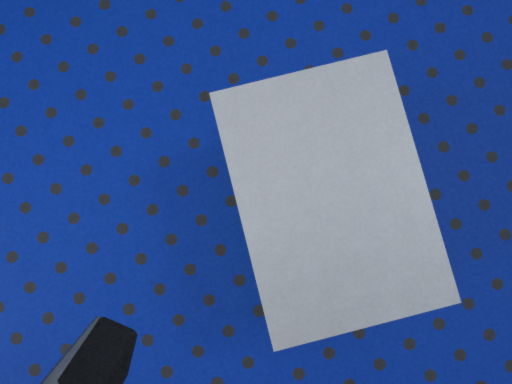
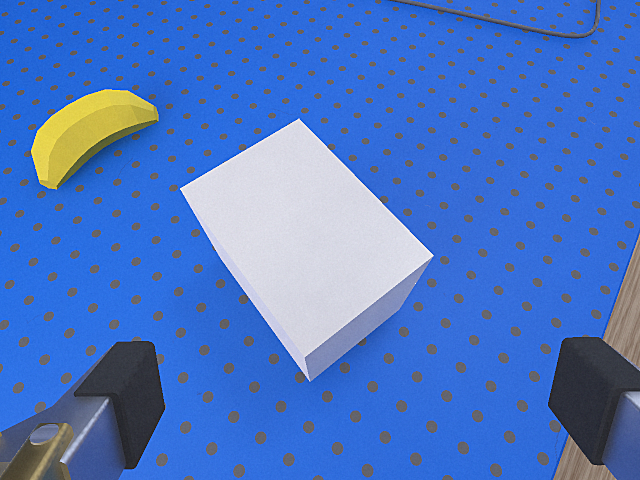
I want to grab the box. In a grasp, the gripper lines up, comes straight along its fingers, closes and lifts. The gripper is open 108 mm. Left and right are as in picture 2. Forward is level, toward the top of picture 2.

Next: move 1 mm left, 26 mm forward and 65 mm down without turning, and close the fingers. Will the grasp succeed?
No

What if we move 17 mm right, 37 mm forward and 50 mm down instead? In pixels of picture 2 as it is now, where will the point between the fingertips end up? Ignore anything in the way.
(383, 299)

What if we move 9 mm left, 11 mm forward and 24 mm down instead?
(324, 350)

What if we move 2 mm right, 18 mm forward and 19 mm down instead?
(356, 325)

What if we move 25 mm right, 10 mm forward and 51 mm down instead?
(407, 363)

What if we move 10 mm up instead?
(360, 369)

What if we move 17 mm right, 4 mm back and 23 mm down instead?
(405, 395)

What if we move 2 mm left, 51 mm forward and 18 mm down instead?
(343, 236)
